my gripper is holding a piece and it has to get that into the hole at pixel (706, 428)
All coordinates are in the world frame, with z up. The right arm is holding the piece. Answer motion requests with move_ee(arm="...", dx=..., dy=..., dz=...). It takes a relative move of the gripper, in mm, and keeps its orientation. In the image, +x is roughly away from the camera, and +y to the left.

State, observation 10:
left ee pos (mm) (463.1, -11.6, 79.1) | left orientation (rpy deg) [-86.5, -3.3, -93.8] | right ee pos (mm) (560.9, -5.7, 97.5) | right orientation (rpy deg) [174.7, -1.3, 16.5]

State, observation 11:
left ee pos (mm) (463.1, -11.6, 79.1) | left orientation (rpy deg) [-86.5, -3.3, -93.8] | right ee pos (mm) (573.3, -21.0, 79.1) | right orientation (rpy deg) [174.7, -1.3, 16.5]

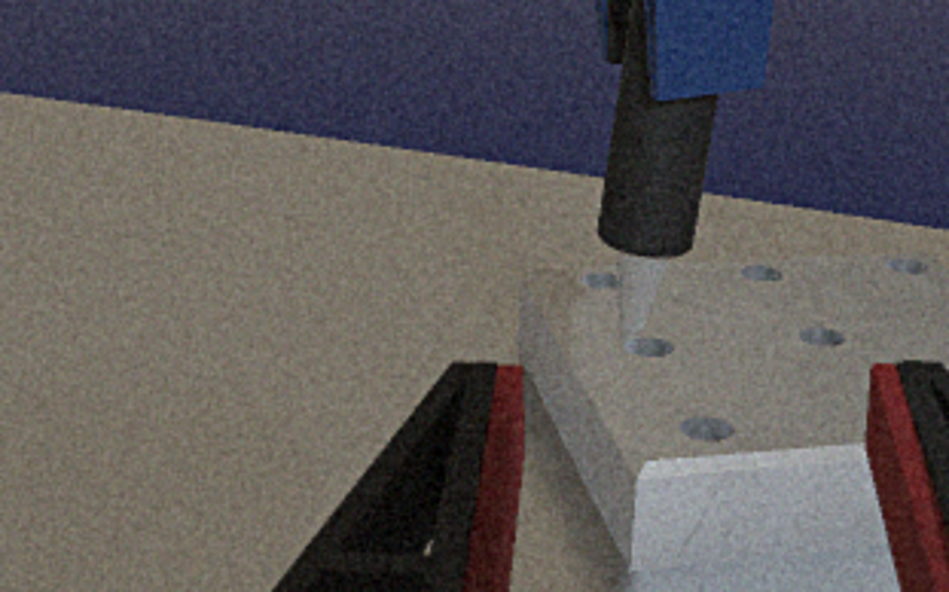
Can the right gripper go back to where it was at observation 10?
move_ee(arm="right", dx=-12.4, dy=15.3, dz=18.4)

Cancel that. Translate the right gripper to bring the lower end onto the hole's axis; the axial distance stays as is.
move_ee(arm="right", dx=11.7, dy=-14.7, dz=0.0)
